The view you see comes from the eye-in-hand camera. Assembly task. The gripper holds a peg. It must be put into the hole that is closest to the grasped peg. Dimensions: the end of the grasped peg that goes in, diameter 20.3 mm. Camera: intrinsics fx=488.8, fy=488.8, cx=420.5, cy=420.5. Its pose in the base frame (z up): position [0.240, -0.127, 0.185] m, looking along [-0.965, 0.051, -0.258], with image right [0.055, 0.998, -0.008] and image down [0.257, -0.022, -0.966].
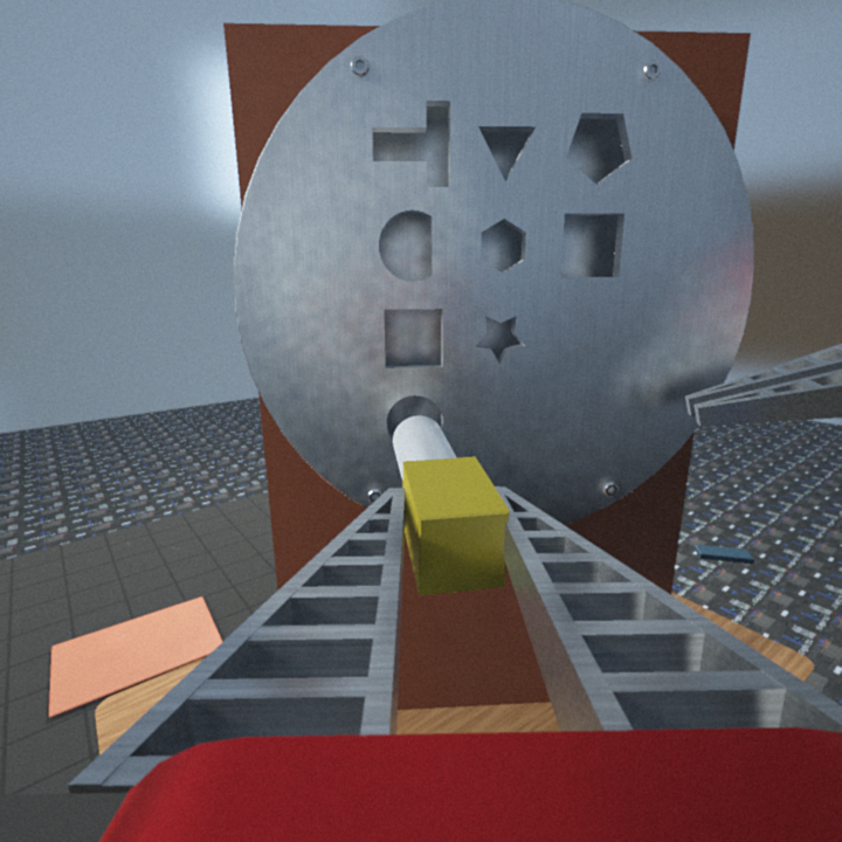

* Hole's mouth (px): (414, 423)
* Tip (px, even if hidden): (417, 438)
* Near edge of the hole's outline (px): (410, 395)
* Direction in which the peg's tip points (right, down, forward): [-0.15, -0.32, 0.93]
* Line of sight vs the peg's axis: 23 degrees
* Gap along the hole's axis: 10.1 mm
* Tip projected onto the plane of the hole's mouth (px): (416, 431)
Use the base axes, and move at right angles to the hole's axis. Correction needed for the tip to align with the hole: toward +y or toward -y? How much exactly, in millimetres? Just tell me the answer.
0.7 mm -y
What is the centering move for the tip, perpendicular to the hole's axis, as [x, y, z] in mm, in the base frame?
[0.0, -0.7, 3.8]
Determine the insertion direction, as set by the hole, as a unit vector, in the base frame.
[-1.00, 0.00, 0.00]
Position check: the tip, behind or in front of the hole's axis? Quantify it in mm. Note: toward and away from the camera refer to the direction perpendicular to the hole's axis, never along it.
3.8 mm behind
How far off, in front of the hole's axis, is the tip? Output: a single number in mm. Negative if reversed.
-3.8
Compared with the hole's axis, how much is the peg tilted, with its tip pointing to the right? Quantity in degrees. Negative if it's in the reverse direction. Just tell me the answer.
-5
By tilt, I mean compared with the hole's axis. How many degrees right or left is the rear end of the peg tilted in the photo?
5° right.
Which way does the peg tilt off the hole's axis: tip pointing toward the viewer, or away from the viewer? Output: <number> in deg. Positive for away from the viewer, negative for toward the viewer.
-5
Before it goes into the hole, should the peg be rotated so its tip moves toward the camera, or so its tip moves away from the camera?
It should be rotated so its tip moves away from the camera.
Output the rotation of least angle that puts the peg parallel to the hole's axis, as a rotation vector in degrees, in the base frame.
[0, -4, -5]
